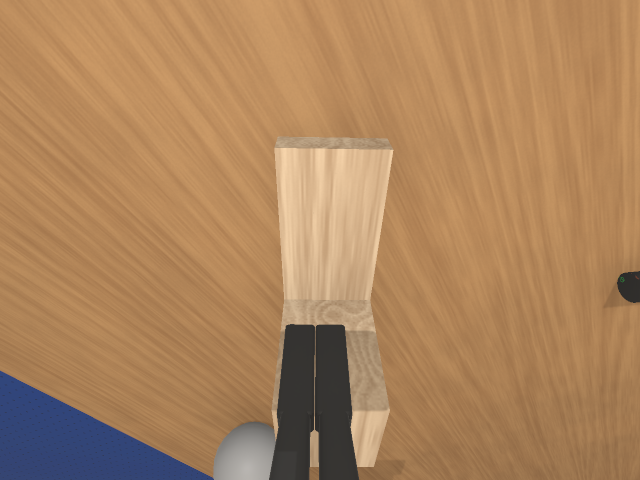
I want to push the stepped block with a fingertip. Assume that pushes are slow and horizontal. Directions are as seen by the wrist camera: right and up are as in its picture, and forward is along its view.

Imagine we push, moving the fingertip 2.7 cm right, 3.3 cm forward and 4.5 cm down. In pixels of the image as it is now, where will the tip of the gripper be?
[380, 419]

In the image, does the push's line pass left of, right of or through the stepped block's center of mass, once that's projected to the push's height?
Right of it

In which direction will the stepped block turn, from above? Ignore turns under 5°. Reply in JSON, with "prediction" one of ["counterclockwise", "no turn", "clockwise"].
{"prediction": "clockwise"}

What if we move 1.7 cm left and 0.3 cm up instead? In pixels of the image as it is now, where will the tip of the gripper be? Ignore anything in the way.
[261, 325]

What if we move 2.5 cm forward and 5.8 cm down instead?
[316, 463]

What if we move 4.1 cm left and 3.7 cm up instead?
[185, 217]

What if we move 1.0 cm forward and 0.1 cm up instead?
[315, 323]

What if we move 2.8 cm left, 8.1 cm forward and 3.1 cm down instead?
[268, 346]

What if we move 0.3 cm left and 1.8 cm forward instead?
[306, 320]
